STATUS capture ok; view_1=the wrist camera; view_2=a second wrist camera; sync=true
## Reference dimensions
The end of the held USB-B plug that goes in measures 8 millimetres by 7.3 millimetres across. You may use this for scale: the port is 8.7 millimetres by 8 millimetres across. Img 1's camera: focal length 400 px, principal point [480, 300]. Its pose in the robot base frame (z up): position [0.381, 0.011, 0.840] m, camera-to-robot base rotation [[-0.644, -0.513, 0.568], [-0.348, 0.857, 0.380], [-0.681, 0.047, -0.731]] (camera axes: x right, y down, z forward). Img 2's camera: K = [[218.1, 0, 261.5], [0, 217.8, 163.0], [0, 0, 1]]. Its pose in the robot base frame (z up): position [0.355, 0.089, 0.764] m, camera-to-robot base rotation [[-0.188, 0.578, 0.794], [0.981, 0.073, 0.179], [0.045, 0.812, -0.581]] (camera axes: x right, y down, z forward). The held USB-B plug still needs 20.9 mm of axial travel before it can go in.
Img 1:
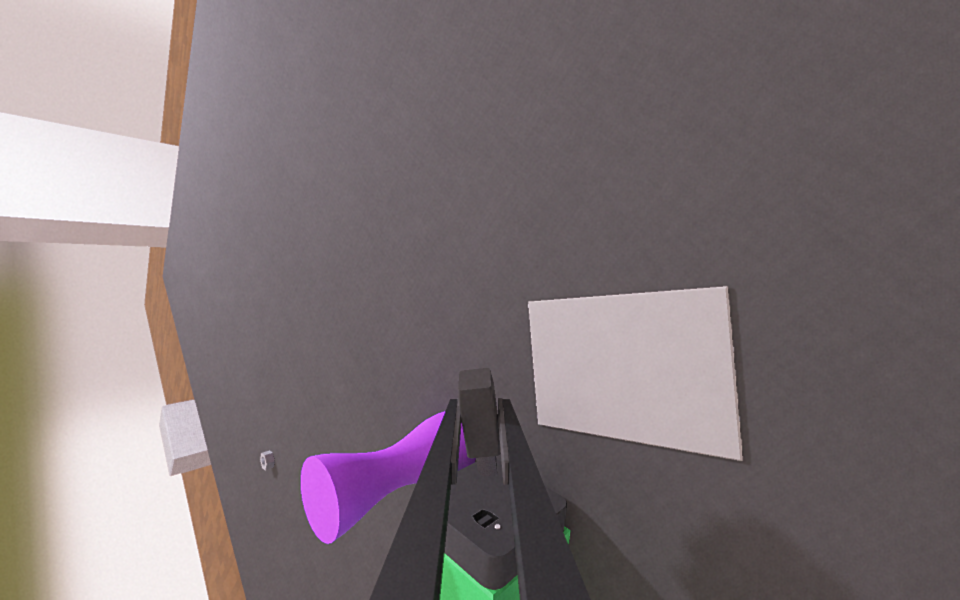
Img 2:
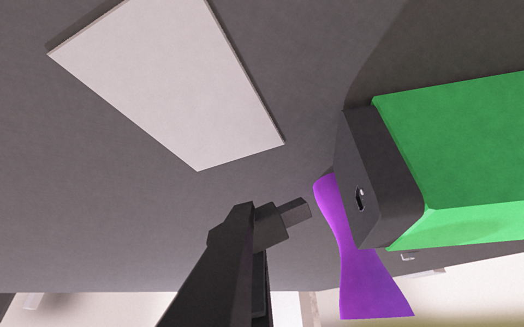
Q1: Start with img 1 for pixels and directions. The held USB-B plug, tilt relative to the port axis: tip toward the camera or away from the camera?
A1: away
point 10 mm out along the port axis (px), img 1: [486, 494]
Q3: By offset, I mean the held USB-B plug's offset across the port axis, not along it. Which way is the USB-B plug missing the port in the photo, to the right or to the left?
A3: It's missing it to the left.
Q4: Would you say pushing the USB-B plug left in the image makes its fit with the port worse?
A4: Yes
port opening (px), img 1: [484, 517]
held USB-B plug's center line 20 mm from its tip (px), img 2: [262, 226]
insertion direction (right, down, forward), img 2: [0.98, -0.14, -0.12]
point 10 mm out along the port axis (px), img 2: [333, 202]
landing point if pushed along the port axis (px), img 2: [359, 200]
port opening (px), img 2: [359, 199]
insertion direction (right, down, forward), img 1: [-0.09, 0.99, 0.15]
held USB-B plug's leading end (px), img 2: [307, 207]
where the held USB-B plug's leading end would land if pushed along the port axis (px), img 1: [482, 516]
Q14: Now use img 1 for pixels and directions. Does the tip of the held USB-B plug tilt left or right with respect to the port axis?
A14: right
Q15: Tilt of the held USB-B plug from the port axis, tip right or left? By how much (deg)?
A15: right, 11 deg
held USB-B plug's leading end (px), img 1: [487, 468]
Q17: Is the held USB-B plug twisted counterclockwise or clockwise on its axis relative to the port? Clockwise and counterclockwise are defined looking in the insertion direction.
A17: counterclockwise
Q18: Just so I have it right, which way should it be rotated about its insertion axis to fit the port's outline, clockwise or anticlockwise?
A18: Clockwise
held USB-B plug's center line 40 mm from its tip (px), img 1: [475, 382]
